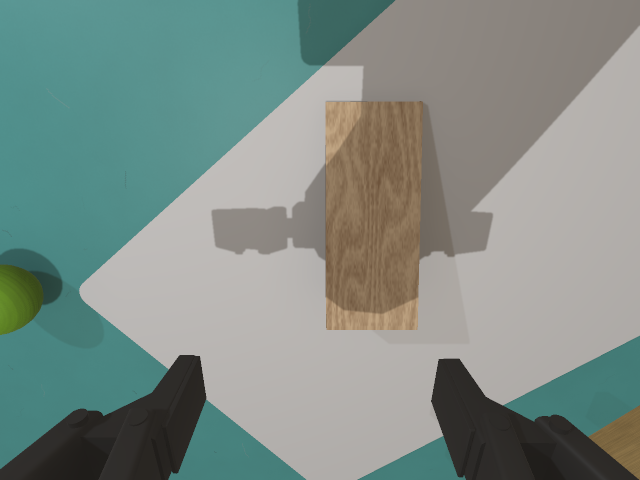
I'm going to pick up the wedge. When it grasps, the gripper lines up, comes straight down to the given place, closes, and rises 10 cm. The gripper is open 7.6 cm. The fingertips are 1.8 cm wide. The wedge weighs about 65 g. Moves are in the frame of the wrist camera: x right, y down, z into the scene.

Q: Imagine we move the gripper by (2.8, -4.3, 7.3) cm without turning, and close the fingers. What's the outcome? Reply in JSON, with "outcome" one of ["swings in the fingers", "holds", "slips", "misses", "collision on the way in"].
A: {"outcome": "holds"}
